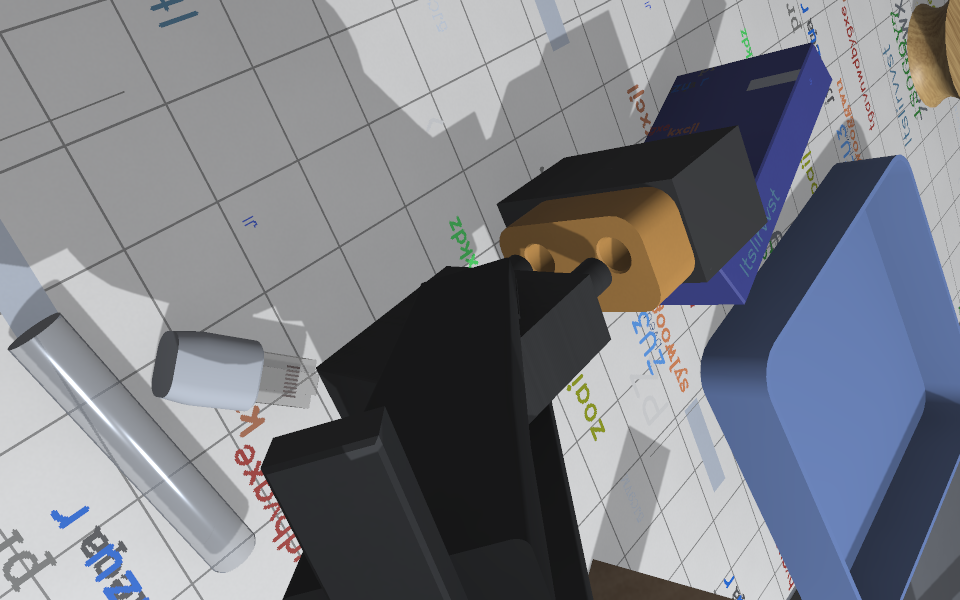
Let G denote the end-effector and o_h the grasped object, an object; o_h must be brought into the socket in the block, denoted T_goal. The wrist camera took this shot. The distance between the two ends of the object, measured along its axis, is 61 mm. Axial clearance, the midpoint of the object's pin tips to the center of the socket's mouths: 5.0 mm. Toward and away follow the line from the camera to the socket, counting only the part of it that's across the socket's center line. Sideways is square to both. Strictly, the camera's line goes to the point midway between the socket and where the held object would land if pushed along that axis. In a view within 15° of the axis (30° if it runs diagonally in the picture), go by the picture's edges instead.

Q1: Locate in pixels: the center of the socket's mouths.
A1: x=575, y=257

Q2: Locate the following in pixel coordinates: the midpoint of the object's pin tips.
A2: x=558, y=269

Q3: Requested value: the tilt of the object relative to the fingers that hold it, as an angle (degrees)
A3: 43 deg

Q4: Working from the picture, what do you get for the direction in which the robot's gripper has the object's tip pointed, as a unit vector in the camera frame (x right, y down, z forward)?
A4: [0.63, -0.53, 0.57]

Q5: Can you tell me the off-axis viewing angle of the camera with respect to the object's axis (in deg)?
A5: 50 deg

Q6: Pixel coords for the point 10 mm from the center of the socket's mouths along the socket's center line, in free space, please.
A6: x=551, y=276

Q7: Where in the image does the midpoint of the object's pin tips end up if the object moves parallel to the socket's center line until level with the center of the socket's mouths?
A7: x=570, y=260

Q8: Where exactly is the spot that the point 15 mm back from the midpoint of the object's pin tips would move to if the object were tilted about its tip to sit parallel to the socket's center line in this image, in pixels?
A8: x=522, y=298

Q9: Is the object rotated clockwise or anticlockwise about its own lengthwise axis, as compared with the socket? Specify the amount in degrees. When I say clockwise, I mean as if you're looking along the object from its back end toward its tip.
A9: Clockwise, 5 deg

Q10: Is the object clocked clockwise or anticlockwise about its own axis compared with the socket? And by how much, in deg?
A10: Clockwise, 5 deg

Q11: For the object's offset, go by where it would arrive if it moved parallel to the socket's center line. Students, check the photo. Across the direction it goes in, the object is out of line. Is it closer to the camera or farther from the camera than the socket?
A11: Farther

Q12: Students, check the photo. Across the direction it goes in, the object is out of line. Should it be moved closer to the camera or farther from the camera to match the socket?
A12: Closer

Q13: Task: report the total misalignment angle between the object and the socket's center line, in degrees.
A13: 2 deg
